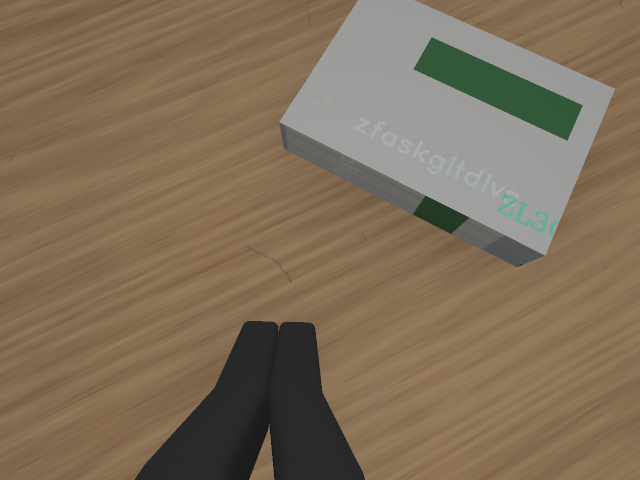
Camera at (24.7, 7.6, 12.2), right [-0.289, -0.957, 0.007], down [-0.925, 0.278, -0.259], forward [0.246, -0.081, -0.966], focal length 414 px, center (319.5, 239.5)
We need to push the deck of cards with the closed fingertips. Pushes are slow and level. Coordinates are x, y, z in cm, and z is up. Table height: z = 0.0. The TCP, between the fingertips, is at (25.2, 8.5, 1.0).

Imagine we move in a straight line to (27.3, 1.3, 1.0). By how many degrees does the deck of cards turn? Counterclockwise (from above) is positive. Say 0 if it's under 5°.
23
